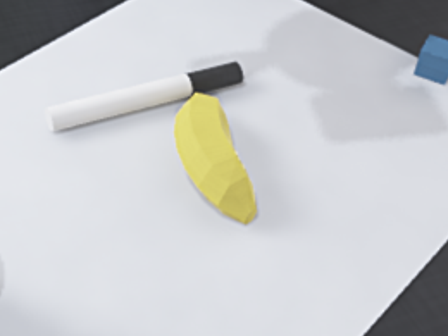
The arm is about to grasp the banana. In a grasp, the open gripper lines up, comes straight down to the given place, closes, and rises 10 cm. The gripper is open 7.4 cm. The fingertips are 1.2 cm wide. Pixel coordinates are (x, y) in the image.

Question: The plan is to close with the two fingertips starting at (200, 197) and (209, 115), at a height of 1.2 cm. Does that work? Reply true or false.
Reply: false
